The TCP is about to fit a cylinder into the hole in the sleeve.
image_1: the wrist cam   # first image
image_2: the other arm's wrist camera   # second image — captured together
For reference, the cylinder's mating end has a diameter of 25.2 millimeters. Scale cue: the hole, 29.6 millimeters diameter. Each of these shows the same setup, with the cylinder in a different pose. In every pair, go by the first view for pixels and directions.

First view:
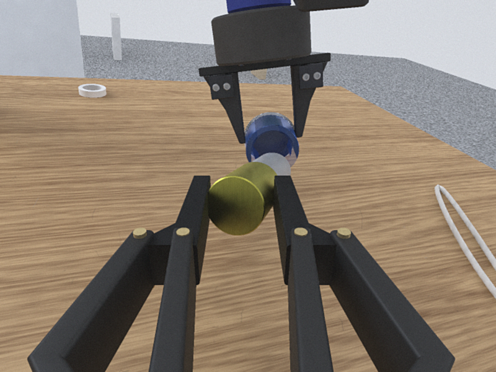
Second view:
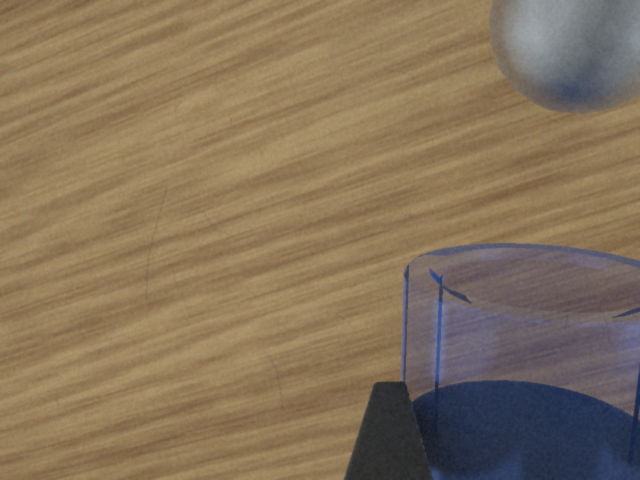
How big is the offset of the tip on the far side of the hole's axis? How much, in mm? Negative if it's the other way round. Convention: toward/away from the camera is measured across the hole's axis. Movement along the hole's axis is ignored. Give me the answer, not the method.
3.3
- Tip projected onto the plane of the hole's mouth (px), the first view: [272, 154]

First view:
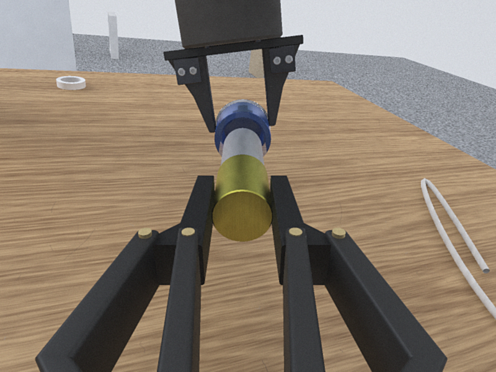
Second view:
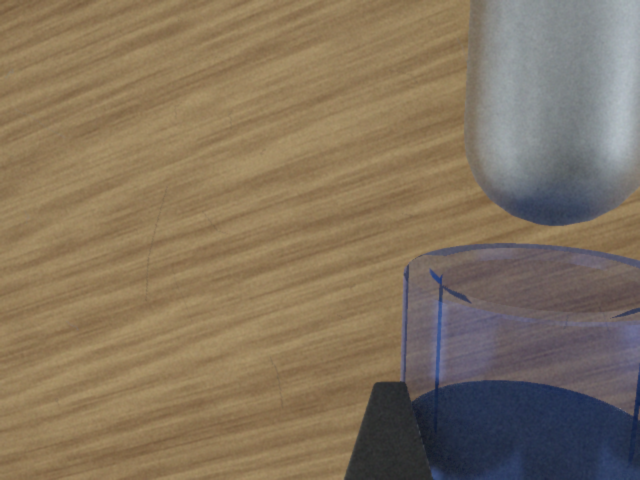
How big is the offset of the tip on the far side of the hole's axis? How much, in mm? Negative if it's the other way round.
-2.1
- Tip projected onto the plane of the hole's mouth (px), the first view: [242, 136]

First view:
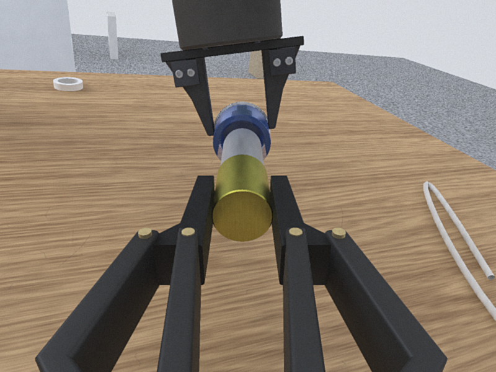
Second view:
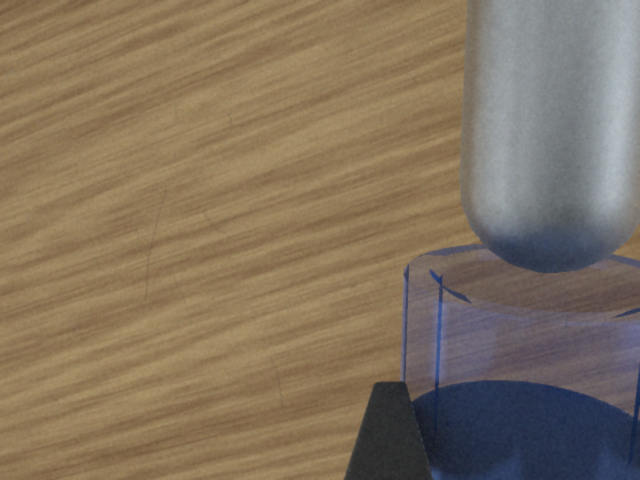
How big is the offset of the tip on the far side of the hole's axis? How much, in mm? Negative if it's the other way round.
-2.0
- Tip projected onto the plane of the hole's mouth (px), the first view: [242, 140]

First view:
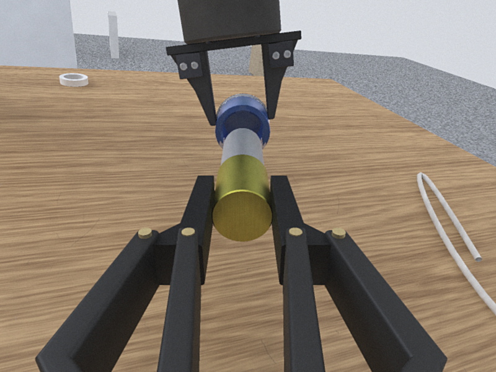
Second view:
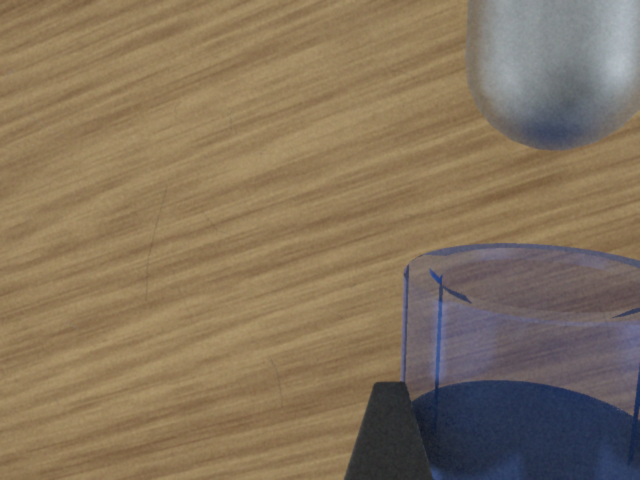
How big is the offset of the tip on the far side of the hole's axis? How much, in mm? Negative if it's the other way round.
0.0
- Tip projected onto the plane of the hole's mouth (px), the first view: [242, 132]
